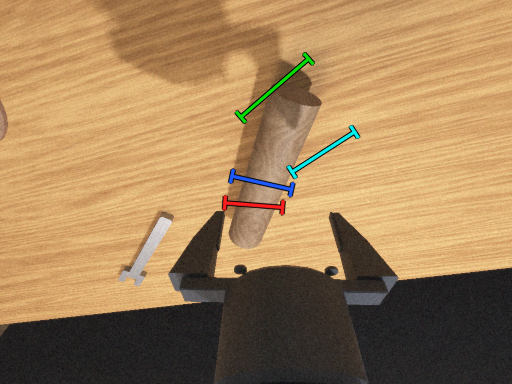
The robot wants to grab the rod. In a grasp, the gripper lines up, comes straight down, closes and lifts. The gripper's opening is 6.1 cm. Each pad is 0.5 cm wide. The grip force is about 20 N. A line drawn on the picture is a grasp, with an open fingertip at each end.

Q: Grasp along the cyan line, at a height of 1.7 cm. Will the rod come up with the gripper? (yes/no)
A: no
